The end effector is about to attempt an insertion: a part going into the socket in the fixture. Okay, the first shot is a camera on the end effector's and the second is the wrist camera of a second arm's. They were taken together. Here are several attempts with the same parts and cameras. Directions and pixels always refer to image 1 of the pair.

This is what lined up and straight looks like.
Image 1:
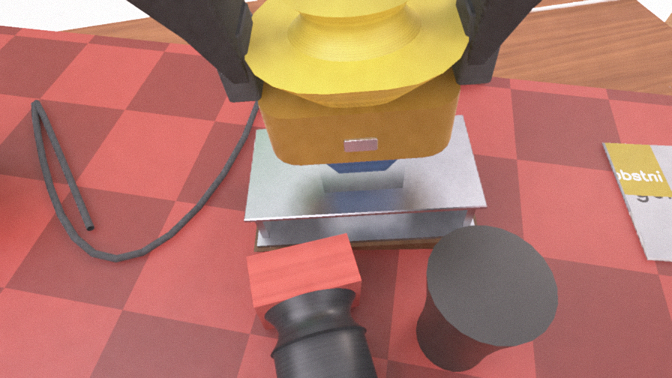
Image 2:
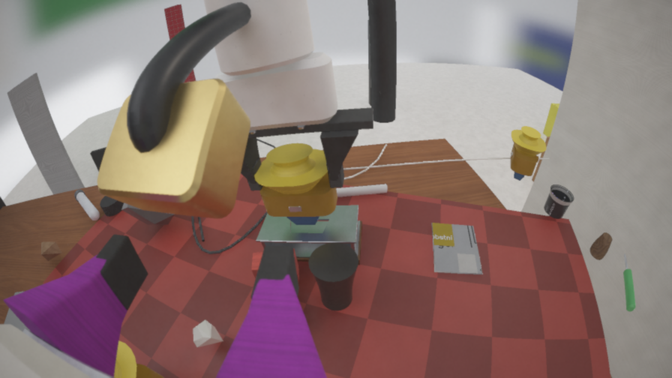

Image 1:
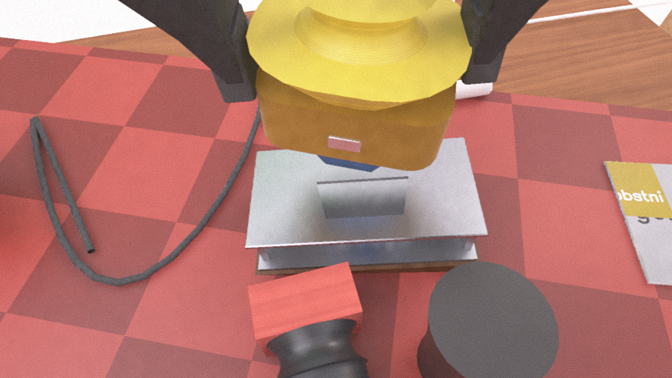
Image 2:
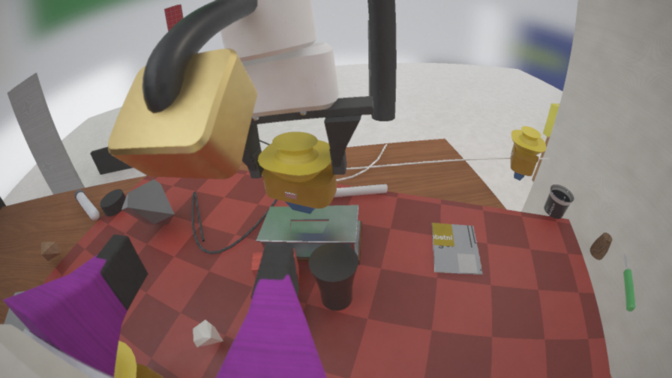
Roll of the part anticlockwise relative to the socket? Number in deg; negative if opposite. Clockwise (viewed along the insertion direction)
-13
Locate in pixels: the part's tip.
(350, 158)
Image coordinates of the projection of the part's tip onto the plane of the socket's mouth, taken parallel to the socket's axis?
(352, 176)

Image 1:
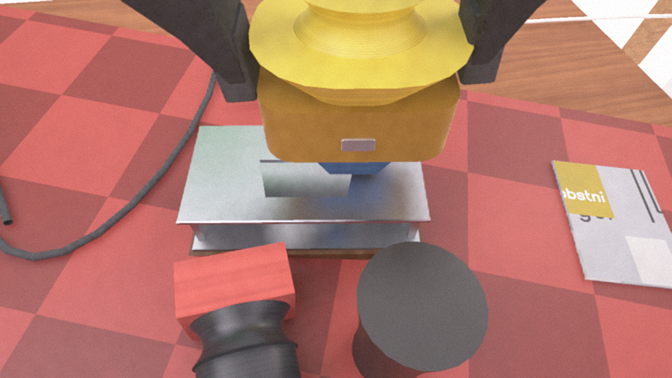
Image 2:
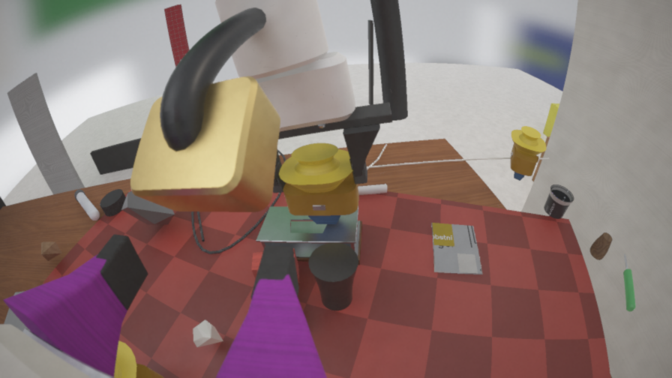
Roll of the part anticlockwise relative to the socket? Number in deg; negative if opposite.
0
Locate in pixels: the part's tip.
(352, 164)
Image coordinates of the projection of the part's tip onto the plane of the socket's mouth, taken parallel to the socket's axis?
(352, 167)

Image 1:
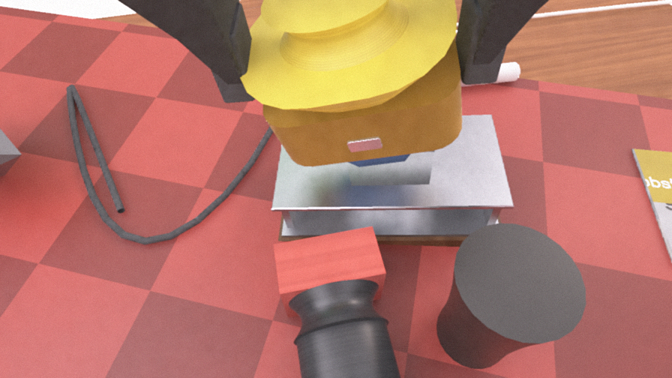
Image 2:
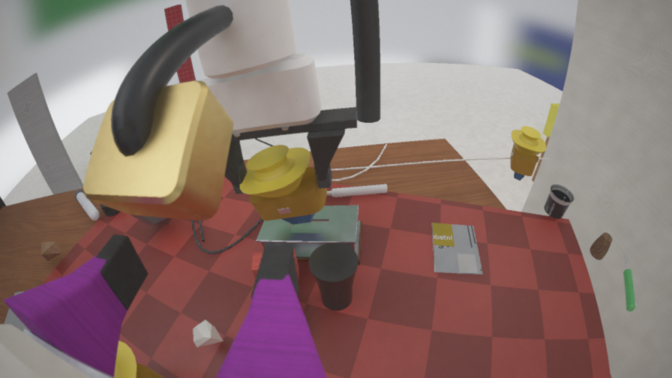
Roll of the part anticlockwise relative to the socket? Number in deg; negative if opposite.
0
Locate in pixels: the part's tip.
(381, 154)
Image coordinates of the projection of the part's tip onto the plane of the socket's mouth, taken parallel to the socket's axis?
(381, 167)
